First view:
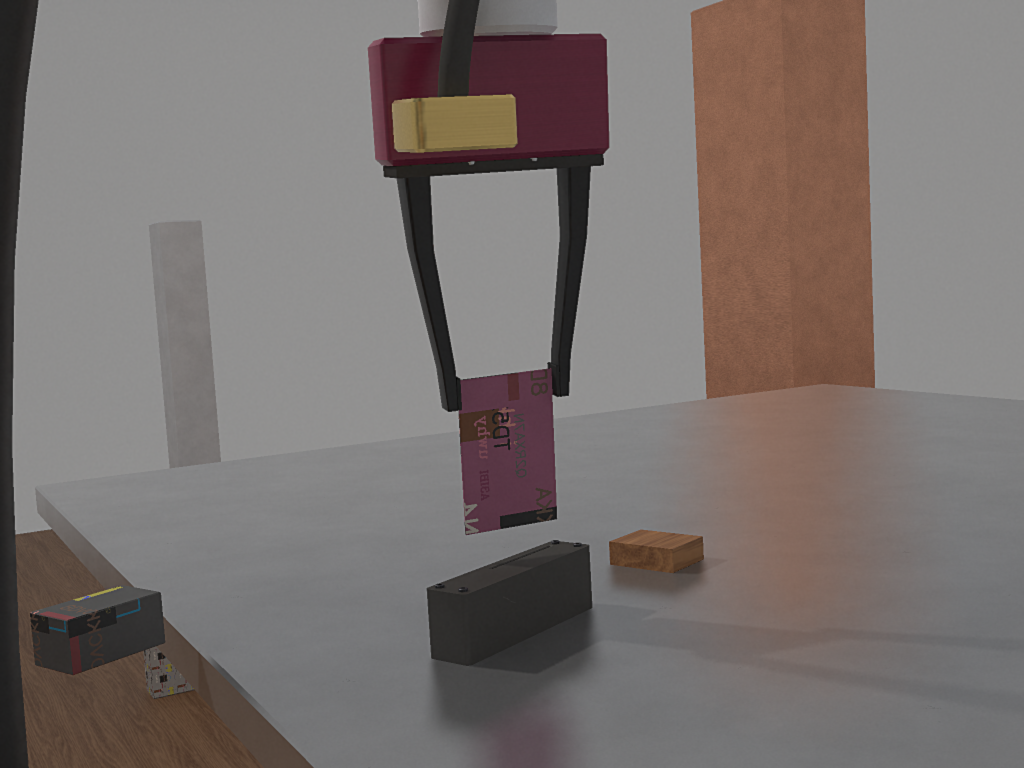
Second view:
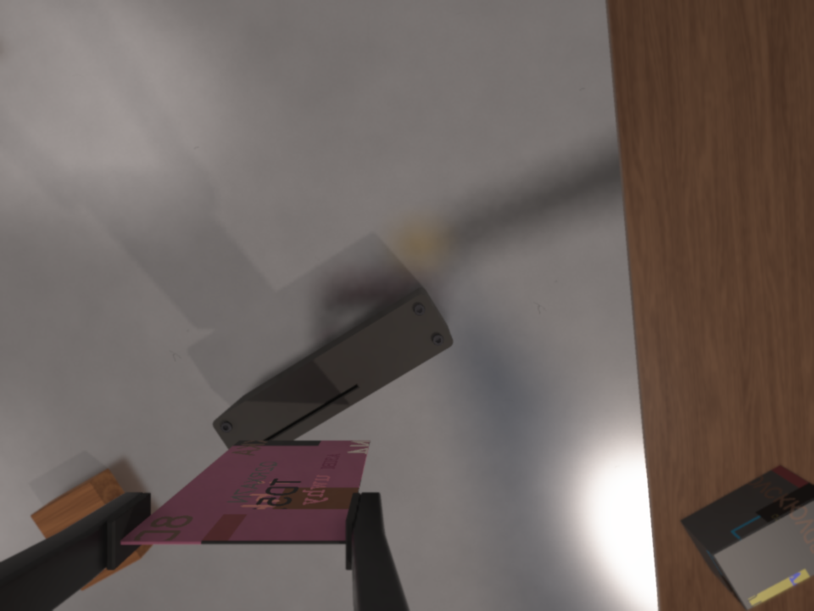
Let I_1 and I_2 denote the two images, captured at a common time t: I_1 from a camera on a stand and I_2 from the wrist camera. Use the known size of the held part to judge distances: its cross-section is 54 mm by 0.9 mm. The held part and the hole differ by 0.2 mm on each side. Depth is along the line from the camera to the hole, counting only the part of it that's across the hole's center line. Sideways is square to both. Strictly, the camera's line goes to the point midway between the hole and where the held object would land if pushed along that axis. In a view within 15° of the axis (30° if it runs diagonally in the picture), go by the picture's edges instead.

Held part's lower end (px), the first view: (511, 527)
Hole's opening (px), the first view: (522, 556)
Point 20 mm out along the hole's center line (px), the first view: (520, 520)
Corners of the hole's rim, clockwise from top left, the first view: (491, 567), (548, 546), (550, 546), (493, 568)
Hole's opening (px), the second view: (305, 416)
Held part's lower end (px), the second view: (304, 441)
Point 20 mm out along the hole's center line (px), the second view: (294, 433)
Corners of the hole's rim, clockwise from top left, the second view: (256, 444), (354, 385), (356, 388), (257, 447)
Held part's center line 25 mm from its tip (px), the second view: (290, 460)
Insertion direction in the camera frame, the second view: [0.03, -0.12, 0.99]
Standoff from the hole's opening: 16.0 mm
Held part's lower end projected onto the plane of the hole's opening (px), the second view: (312, 427)
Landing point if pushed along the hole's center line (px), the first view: (513, 555)
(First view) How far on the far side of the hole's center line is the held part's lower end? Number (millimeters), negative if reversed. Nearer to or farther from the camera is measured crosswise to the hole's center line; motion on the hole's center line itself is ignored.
3.4
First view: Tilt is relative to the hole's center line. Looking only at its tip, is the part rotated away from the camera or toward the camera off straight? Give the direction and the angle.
Away from the camera, 7°
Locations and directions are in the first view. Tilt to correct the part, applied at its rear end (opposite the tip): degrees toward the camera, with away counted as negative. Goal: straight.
-7°
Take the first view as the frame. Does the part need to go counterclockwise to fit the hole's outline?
Yes
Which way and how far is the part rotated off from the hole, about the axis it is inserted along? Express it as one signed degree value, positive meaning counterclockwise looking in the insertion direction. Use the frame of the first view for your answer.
-32°
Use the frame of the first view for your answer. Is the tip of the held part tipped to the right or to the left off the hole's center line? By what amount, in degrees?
Left, 1°
